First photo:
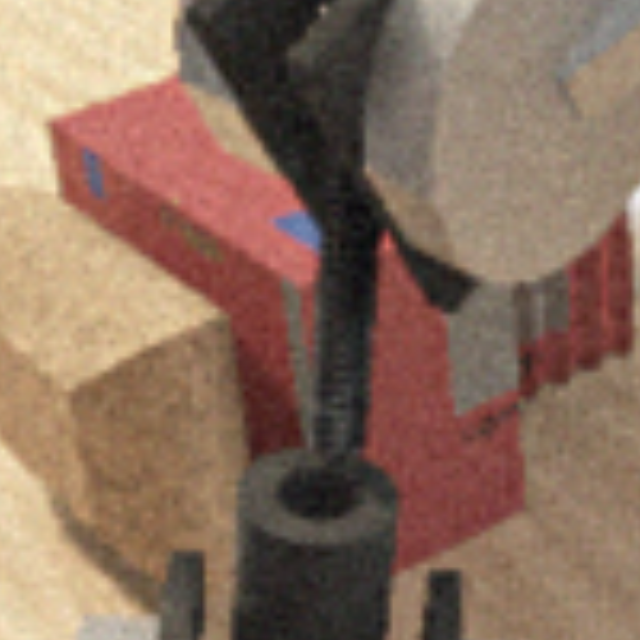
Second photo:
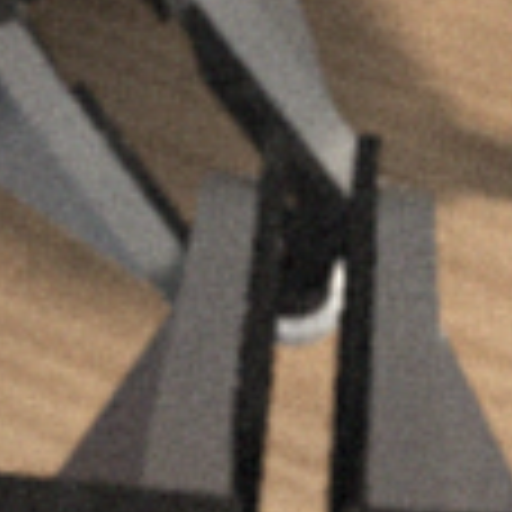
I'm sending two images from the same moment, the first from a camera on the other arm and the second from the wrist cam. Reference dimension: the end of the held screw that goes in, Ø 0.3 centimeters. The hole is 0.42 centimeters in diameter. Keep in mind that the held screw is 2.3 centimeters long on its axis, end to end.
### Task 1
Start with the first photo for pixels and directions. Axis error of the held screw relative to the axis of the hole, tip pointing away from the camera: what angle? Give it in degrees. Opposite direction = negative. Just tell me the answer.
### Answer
0

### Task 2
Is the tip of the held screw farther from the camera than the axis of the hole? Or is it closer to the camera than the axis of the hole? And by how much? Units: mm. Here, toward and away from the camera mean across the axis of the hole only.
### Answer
farther, 3.3 mm

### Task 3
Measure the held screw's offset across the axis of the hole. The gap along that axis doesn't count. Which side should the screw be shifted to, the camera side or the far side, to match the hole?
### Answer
The camera side, 3.3 mm.

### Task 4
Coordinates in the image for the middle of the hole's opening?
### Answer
(317,494)

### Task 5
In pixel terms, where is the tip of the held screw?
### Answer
(336,443)

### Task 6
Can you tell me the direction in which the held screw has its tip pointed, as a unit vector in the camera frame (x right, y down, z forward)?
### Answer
[-0.06, 0.85, 0.52]

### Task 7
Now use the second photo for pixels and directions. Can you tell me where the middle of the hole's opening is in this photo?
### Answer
(293,249)

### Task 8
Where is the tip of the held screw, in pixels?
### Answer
(311,285)

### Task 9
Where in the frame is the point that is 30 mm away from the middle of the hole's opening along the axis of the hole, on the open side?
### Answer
(294,165)

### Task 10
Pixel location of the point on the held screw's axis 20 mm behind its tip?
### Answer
(314,241)

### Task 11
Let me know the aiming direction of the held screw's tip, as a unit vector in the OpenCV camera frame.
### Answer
[-0.05, 0.33, 0.94]

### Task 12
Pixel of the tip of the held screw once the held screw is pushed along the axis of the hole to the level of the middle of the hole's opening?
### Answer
(311,286)

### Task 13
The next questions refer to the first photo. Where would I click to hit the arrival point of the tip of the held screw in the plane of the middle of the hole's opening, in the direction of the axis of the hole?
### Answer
(336,454)
